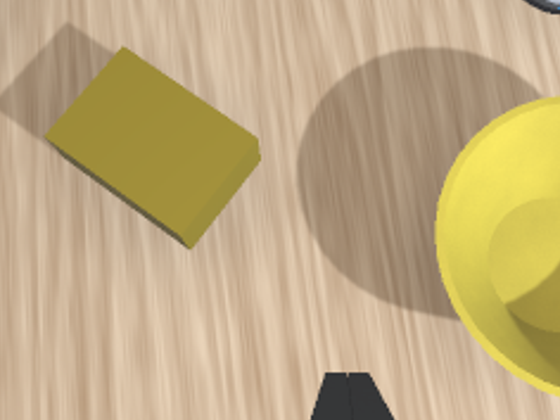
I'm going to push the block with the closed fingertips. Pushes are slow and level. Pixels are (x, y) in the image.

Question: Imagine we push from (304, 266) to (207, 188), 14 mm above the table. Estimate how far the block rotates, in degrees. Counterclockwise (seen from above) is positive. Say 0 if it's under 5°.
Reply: 0

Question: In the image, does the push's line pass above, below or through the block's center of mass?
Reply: Through it

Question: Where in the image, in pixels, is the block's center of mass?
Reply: (156, 148)

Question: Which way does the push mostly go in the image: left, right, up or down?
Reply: left
